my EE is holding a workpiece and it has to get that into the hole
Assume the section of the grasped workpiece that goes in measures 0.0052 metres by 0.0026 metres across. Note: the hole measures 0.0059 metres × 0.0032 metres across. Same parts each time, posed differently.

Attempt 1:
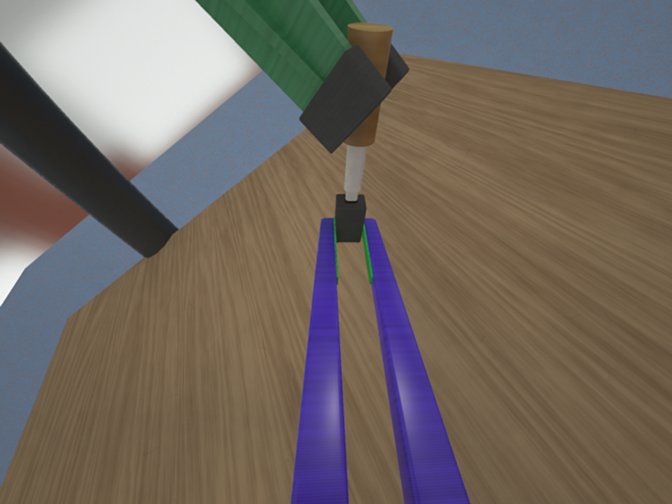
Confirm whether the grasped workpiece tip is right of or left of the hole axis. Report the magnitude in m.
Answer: 0.0000 m
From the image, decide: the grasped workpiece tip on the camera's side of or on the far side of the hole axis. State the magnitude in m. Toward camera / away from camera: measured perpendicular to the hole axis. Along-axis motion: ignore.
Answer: 0.0000 m
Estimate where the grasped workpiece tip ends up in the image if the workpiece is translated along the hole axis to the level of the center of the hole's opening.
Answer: (351, 200)

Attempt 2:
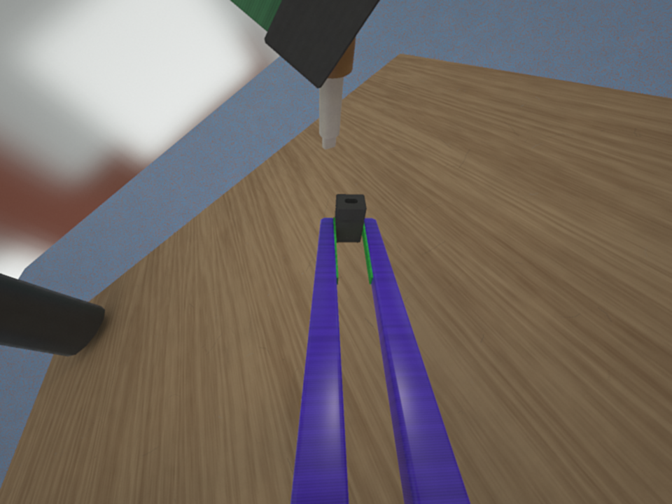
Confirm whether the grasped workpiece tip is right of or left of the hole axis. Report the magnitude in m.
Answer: 0.0109 m left
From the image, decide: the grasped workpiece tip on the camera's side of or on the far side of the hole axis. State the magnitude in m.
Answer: 0.0021 m to the far side
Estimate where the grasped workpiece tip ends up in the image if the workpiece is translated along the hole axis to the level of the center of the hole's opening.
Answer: (327, 196)

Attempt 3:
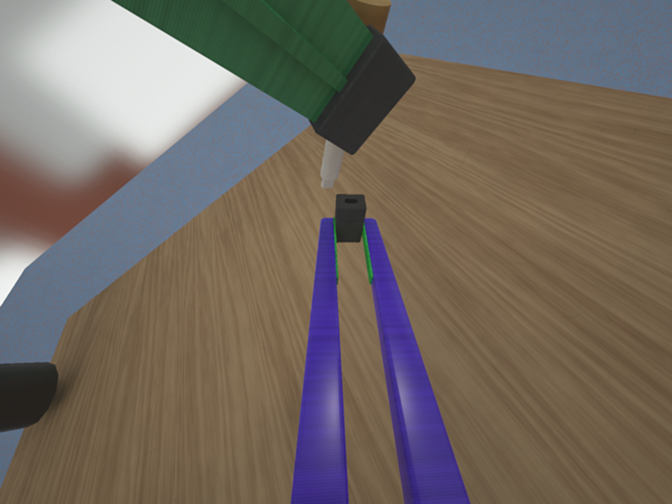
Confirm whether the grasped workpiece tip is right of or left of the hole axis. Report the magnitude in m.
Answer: 0.0110 m left
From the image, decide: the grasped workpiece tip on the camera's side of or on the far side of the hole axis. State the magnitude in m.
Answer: 0.0019 m to the camera's side
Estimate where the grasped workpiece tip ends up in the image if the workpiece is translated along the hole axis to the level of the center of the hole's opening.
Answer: (326, 201)

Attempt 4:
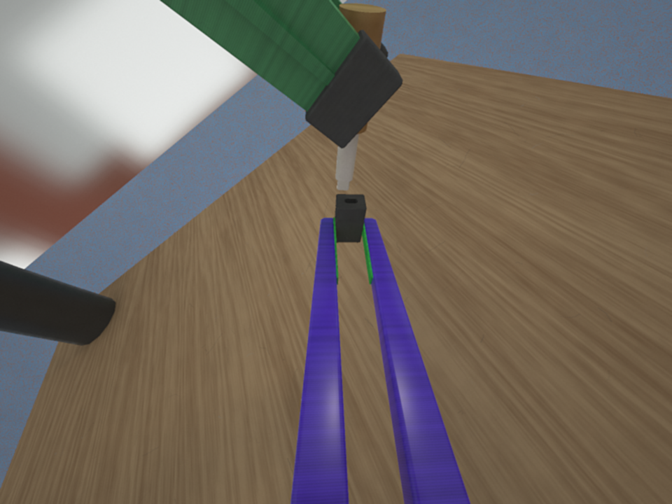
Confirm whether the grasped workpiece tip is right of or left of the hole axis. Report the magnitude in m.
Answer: 0.0043 m left
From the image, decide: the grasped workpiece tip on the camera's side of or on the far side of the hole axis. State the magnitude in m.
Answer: 0.0022 m to the far side
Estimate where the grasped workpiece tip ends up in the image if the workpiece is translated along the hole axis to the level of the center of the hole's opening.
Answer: (342, 196)

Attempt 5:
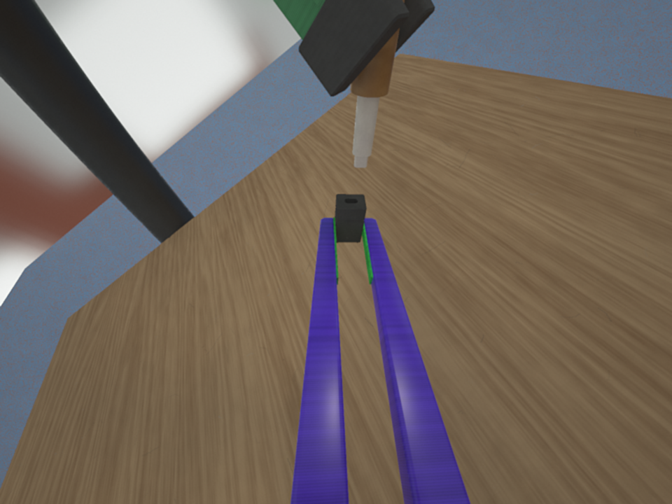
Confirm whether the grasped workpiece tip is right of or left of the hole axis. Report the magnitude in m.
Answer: 0.0020 m right
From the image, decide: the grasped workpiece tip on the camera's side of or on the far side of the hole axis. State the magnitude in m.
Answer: 0.0021 m to the far side
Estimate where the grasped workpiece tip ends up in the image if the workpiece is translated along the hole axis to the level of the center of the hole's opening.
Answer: (355, 198)

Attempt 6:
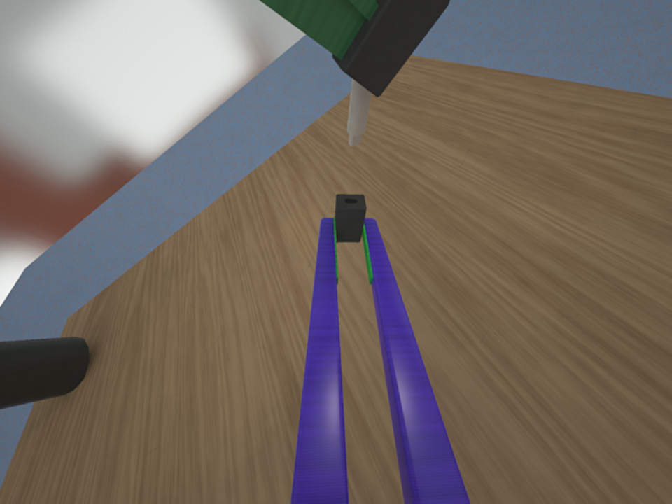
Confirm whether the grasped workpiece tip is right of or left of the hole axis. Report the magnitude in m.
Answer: 0.0014 m left
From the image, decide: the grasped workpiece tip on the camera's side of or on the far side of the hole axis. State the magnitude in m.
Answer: 0.0095 m to the far side
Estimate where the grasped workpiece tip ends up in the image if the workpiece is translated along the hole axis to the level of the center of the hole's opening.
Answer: (349, 187)

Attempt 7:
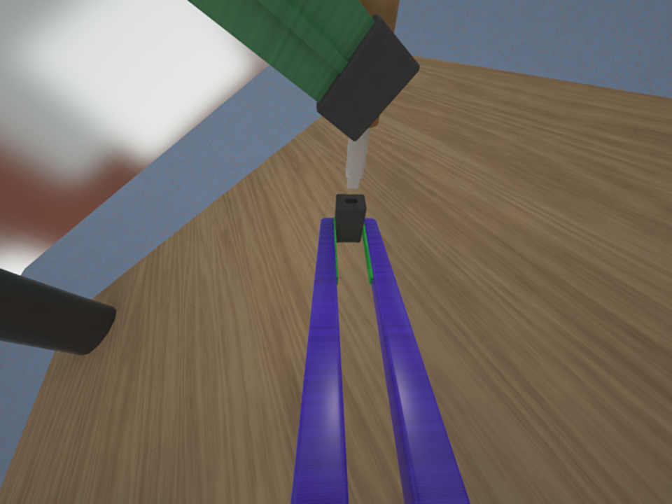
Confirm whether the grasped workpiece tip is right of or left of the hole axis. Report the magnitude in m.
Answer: 0.0000 m
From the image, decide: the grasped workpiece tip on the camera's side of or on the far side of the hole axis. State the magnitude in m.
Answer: 0.0000 m
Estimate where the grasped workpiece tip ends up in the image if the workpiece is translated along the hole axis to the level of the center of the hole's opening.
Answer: (351, 200)

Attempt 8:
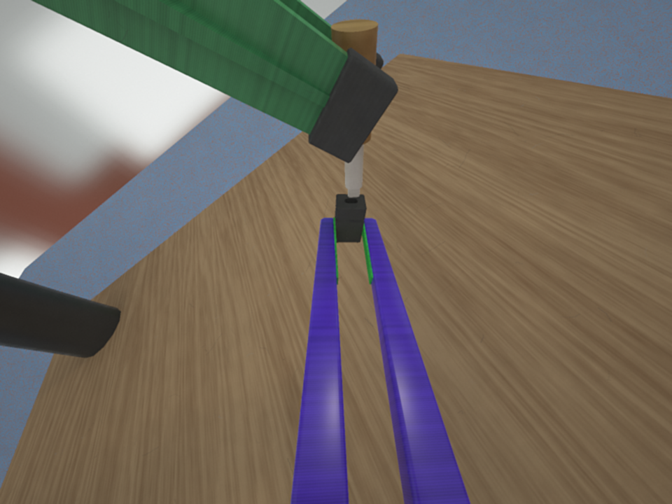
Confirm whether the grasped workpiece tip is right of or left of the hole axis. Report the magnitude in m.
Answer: 0.0008 m right
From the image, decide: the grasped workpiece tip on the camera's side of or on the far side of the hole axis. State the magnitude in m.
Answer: 0.0017 m to the far side
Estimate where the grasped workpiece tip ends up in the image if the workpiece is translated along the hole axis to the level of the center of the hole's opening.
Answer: (353, 198)
